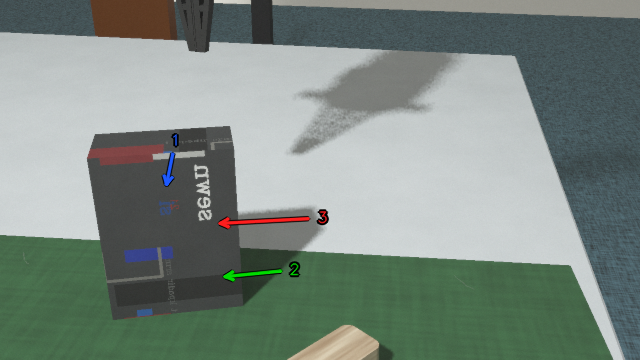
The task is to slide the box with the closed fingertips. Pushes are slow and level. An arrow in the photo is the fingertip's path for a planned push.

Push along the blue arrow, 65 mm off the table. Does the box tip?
Yes.

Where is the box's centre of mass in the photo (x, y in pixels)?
(171, 222)
